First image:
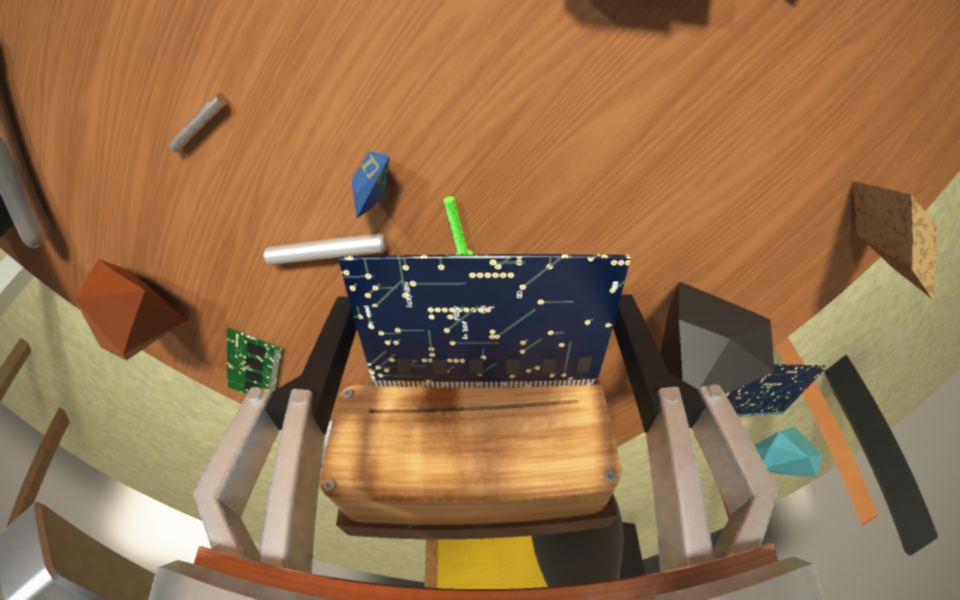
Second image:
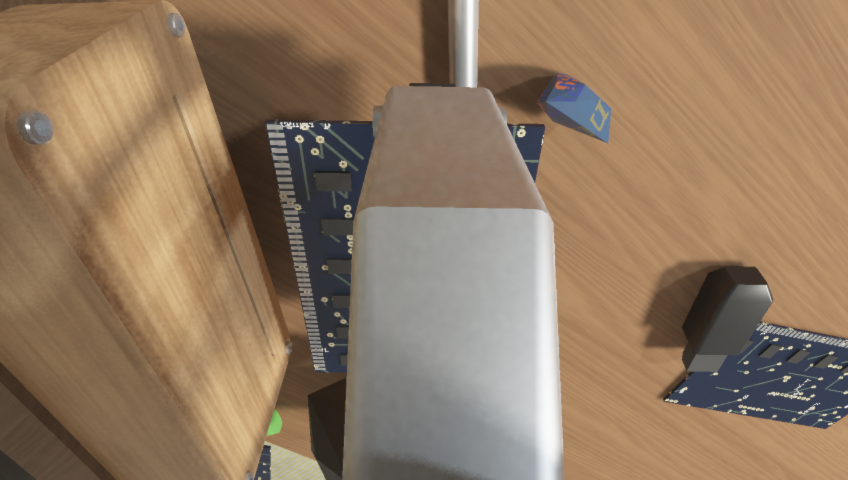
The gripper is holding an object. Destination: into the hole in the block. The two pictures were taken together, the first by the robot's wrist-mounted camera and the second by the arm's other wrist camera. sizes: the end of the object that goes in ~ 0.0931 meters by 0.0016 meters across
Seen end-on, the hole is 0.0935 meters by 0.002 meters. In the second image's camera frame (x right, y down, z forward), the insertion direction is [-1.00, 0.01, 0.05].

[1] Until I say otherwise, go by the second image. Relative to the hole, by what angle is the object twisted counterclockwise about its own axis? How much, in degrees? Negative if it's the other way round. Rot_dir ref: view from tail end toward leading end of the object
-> -1
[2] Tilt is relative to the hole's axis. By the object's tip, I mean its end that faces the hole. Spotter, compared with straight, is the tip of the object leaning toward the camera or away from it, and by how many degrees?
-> Toward the camera, 3°
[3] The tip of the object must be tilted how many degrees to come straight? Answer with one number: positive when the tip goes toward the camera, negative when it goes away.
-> -3°
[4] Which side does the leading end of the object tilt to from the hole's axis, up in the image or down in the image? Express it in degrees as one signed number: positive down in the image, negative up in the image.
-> -1
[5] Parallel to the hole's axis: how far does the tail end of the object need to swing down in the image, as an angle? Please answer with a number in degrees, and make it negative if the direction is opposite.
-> -1
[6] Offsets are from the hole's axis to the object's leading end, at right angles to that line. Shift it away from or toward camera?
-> Toward
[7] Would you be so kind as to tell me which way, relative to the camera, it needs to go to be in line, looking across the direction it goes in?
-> Toward the camera
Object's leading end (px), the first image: (485, 386)
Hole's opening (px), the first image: (472, 407)
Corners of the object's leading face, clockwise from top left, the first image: (380, 383), (590, 382), (590, 385), (379, 386)
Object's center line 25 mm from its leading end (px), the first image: (485, 344)
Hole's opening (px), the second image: (236, 254)
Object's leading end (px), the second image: (295, 271)
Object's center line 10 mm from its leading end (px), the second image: (330, 271)
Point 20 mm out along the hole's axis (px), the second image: (306, 254)
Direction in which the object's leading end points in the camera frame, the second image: [-1.00, -0.01, -0.01]
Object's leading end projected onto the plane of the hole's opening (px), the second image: (243, 271)
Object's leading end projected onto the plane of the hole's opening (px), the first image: (487, 406)
